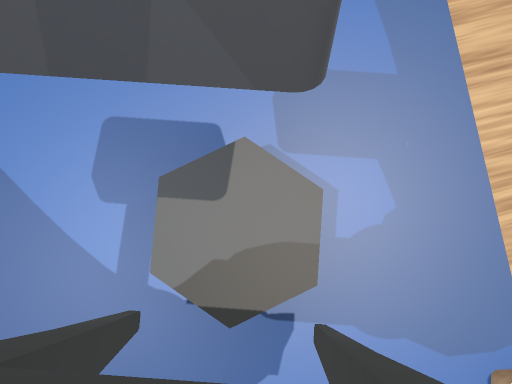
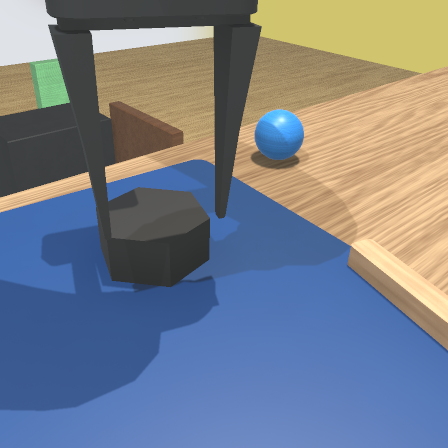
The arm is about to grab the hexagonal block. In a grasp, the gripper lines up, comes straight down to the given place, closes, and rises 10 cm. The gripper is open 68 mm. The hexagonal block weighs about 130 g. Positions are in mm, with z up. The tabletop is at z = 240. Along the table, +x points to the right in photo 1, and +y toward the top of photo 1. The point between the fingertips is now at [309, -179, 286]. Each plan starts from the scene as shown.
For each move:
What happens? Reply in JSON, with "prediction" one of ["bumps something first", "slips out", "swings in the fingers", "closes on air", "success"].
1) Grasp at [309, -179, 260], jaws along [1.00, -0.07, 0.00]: {"prediction": "slips out"}
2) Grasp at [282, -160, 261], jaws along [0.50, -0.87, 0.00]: {"prediction": "slips out"}
